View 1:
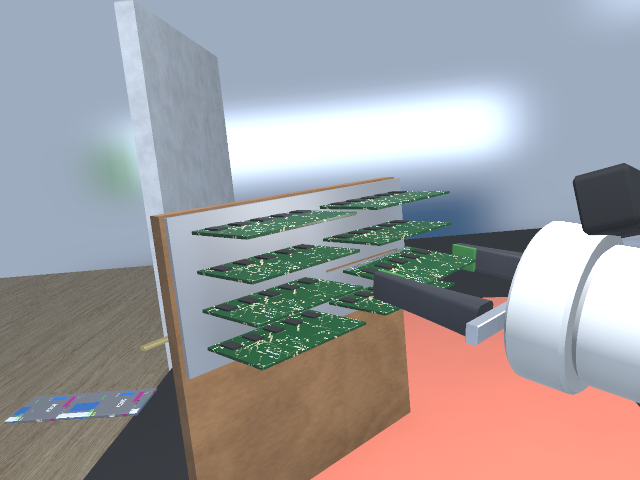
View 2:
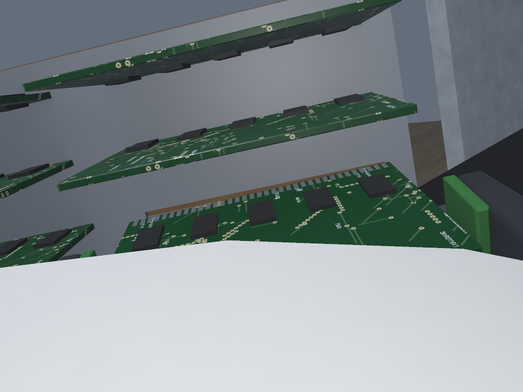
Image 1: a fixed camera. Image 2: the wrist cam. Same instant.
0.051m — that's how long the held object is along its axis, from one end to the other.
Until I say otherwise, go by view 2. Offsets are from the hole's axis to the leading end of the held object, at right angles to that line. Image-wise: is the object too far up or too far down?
Too far up
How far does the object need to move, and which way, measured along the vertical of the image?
1.9 mm toward the bottom
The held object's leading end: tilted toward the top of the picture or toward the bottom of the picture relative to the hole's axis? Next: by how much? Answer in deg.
Up, 5.6°
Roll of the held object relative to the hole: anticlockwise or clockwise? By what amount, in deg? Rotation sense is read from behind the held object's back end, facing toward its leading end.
0.0°
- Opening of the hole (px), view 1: [364, 259]
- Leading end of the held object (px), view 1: [377, 258]
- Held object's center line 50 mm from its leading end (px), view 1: [447, 273]
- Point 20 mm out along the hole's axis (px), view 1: [388, 262]
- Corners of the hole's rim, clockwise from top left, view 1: [327, 270], [396, 248], [396, 250], [327, 273]
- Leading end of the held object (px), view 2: [259, 194]
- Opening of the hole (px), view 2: [262, 190]
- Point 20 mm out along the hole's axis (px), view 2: [259, 210]
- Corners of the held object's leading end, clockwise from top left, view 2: [135, 220], [383, 162], [384, 168], [136, 225]
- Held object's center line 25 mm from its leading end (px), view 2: [265, 233]
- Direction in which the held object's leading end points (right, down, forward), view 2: [-0.06, -0.35, 0.94]
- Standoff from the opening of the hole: 11.5 mm
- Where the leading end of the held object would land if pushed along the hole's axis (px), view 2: [260, 184]
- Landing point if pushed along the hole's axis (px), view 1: [364, 257]
